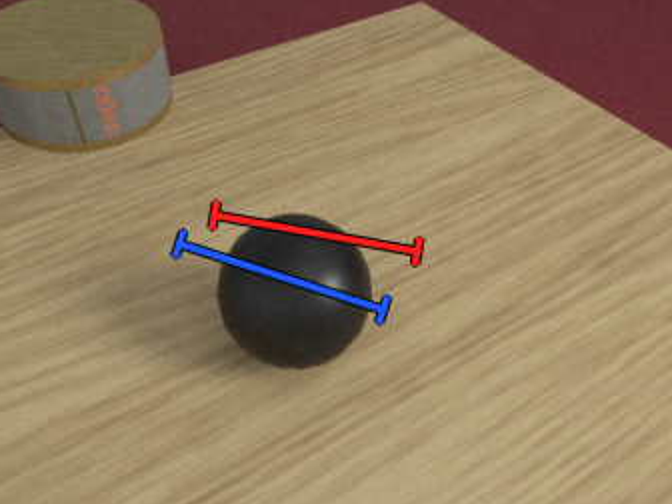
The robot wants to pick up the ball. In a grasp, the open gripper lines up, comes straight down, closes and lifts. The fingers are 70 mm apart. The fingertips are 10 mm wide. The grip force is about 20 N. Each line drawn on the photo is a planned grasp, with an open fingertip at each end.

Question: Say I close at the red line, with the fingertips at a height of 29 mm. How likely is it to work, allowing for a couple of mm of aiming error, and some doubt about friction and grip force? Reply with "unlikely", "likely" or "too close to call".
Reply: unlikely
